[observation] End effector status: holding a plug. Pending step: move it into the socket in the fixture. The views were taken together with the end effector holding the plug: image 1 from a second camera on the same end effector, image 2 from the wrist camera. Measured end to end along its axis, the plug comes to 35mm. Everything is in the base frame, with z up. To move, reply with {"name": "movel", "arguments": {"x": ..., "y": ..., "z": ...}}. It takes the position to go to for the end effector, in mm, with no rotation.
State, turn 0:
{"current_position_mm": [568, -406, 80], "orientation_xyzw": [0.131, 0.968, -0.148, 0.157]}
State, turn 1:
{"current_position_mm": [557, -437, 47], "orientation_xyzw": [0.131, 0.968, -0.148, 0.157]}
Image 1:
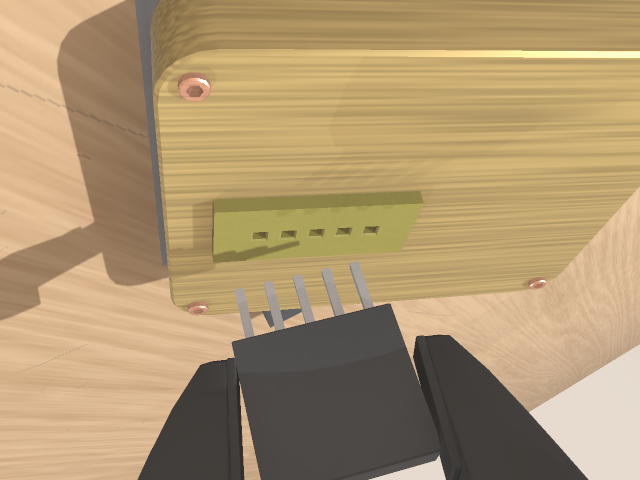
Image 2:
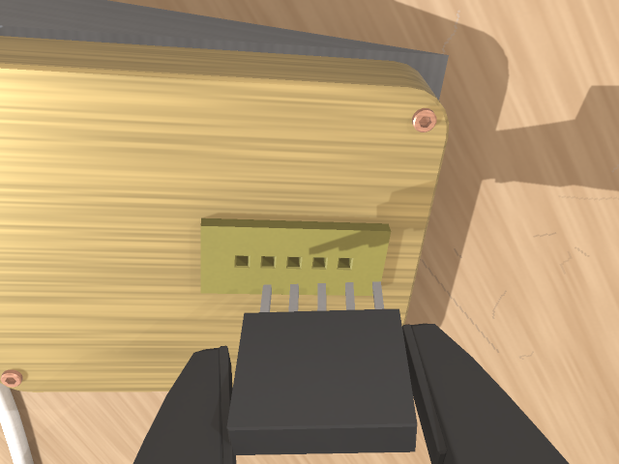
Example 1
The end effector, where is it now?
[557, -437, 47]
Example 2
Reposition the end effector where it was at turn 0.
{"name": "movel", "arguments": {"x": 568, "y": -406, "z": 80}}
